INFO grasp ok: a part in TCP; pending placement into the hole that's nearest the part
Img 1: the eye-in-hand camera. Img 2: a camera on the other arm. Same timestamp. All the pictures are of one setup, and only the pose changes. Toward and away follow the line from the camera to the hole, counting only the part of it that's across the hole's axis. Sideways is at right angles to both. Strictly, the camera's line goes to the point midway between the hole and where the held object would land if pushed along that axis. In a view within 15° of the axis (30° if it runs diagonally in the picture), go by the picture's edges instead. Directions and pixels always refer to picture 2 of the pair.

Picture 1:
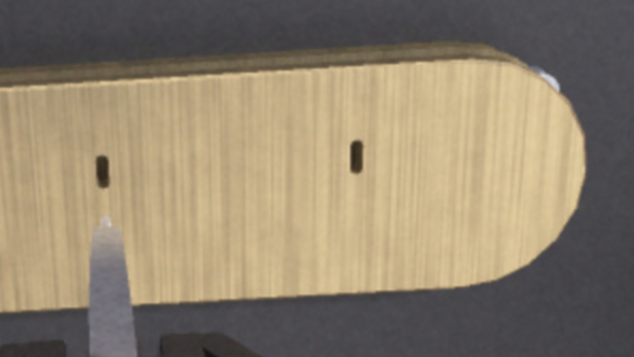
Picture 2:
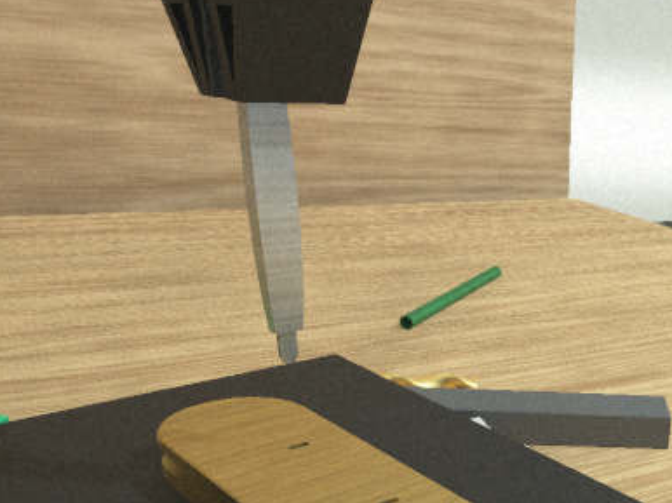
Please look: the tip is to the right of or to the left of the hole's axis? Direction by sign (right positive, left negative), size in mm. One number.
0.0

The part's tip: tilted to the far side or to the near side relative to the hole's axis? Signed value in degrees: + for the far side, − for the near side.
0.0

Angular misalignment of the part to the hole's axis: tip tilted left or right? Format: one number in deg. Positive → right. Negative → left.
0.0
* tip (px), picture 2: (289, 362)

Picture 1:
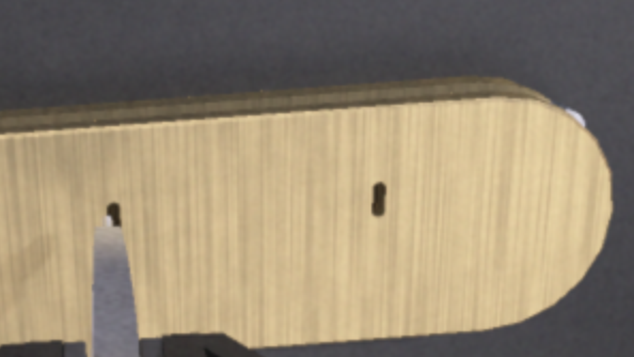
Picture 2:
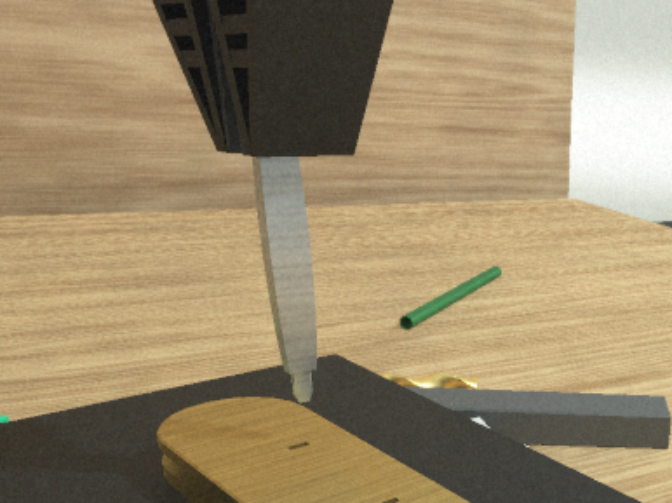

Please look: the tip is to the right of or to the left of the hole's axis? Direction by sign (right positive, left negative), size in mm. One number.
+1.9

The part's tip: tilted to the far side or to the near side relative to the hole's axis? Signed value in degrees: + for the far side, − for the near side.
-2.8

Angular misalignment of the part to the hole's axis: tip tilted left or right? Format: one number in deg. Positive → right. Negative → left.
+0.8
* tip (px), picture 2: (304, 401)

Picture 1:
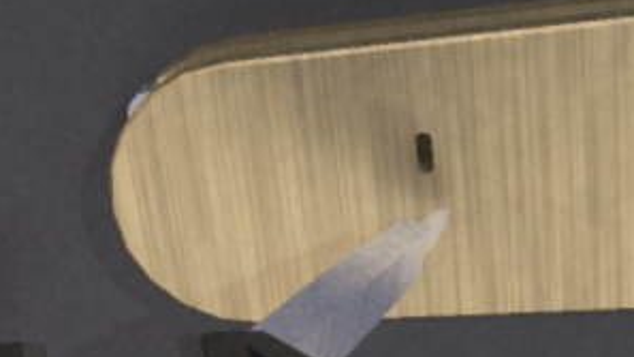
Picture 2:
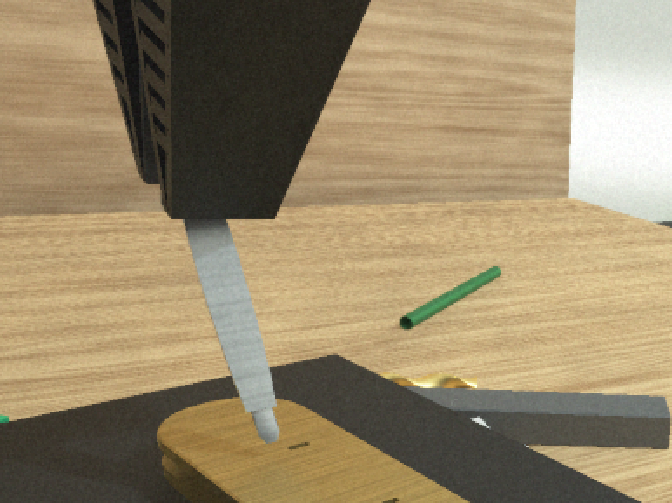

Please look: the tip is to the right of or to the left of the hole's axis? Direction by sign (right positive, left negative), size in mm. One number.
-4.7

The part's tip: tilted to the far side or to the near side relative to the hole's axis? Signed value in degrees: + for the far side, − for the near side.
-24.6

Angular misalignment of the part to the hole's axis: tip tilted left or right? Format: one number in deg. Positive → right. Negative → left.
+9.6
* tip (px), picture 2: (271, 442)
